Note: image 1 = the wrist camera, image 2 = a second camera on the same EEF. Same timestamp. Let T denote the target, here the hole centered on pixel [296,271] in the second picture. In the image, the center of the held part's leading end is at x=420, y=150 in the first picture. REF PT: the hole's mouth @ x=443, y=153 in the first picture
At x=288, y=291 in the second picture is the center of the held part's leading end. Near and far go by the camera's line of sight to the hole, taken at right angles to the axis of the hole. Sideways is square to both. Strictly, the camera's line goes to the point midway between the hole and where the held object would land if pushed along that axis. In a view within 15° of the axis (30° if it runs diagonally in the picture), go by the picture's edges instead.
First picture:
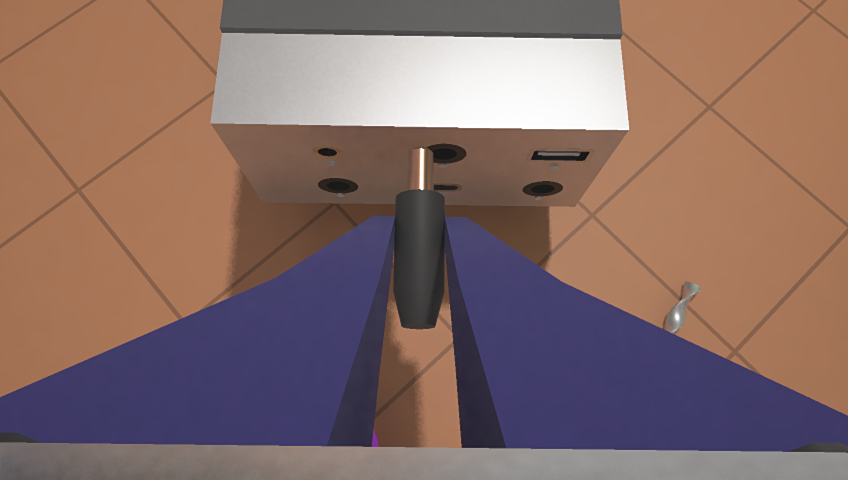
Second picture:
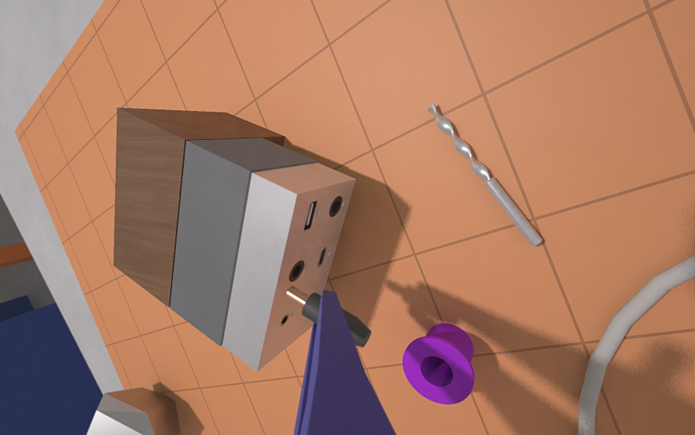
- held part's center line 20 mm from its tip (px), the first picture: x=419, y=239
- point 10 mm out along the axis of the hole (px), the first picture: x=443, y=194
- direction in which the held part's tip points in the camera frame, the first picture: [0.01, -0.95, 0.30]
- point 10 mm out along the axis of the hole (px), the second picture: x=315, y=281
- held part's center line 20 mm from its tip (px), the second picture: x=327, y=315
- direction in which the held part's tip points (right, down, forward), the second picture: [-0.84, -0.40, 0.38]
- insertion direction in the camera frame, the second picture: [-0.84, -0.40, 0.38]
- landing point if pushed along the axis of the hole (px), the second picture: x=283, y=287
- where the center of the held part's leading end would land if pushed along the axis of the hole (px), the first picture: x=421, y=138
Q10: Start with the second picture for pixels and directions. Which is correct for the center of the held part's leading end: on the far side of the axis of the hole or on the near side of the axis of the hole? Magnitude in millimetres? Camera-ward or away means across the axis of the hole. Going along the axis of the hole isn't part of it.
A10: 2.9 mm to the near side
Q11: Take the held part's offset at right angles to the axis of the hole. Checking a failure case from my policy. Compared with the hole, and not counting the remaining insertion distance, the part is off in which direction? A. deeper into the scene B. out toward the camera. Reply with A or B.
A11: B
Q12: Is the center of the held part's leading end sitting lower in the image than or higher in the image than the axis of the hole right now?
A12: lower
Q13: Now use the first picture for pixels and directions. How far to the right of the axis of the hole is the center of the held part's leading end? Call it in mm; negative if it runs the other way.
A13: -5.1
